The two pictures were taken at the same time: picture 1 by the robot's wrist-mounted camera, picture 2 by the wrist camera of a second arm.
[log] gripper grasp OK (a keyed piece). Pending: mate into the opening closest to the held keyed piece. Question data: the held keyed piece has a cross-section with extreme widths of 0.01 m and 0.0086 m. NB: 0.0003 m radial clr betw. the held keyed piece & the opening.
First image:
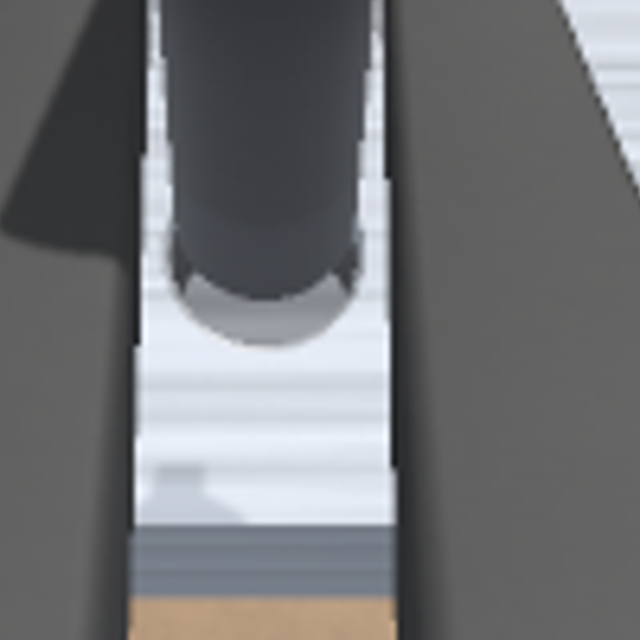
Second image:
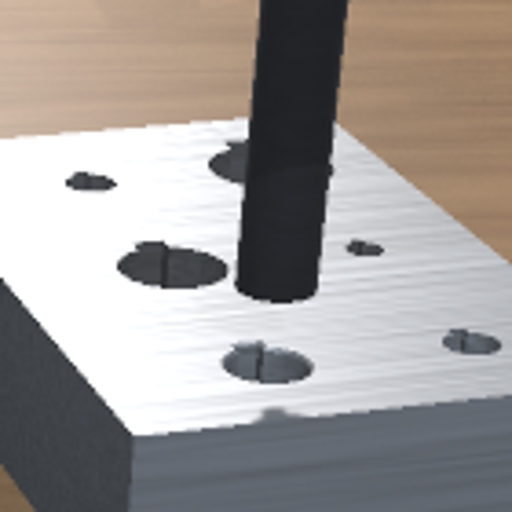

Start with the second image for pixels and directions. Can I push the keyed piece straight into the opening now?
Yes. It's lined up and straight, so guide it straight in.
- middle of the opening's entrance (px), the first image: [264, 252]
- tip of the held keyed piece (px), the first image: [265, 210]
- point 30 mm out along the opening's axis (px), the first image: [264, 88]
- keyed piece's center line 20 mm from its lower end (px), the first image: [265, 97]
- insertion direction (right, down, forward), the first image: [-0.04, 0.31, 0.95]
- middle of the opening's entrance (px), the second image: [267, 365]
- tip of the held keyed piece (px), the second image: [275, 287]
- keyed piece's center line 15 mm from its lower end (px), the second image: [289, 146]
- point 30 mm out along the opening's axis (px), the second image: [295, 85]
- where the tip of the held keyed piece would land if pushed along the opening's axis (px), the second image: [268, 365]
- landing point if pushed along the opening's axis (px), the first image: [264, 253]
